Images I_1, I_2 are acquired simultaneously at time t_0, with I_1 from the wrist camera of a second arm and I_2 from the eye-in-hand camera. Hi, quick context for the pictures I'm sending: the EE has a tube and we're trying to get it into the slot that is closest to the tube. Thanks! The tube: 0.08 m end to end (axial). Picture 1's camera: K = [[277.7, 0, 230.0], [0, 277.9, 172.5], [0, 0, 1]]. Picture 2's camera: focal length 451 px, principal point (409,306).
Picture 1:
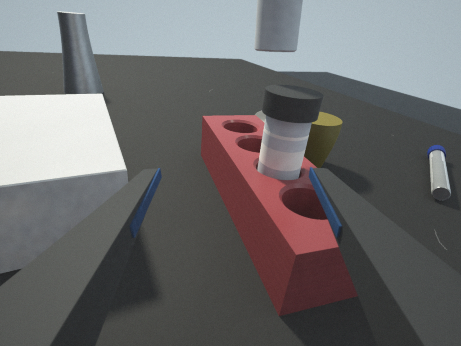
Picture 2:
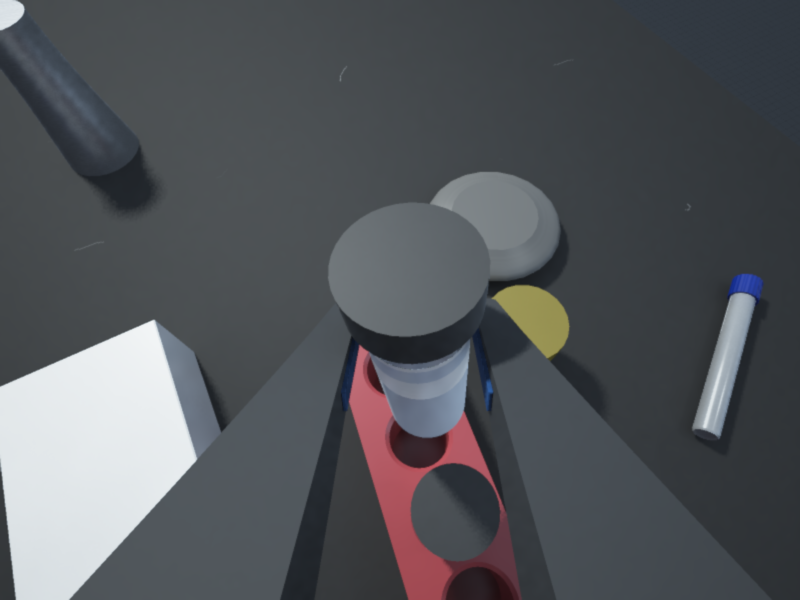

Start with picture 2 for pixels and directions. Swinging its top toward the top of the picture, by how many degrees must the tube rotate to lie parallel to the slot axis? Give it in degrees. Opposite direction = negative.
-3
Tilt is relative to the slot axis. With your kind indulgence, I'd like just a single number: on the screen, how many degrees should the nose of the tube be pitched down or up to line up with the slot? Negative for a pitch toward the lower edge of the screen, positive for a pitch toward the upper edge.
+3°
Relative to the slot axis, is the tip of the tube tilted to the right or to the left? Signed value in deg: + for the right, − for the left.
+4
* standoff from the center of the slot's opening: 59.5 mm
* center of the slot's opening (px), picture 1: (257,143)
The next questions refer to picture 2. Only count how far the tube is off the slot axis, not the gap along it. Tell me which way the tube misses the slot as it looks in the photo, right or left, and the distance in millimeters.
Right, 2.6 millimeters
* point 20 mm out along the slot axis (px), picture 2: (419,426)
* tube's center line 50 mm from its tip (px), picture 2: (418,335)
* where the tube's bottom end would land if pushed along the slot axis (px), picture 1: (260,143)
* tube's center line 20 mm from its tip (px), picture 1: (278,12)
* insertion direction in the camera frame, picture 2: [0.02, 0.45, 0.89]
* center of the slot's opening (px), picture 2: (419,436)
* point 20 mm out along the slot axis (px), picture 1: (261,115)
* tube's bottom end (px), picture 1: (275,51)
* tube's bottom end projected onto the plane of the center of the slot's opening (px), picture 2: (424,435)
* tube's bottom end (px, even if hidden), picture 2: (427,401)
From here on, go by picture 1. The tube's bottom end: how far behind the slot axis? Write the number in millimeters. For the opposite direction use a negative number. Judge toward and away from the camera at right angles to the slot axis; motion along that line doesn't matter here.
+0.5
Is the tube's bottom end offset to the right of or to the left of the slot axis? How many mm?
right, 2.6 mm
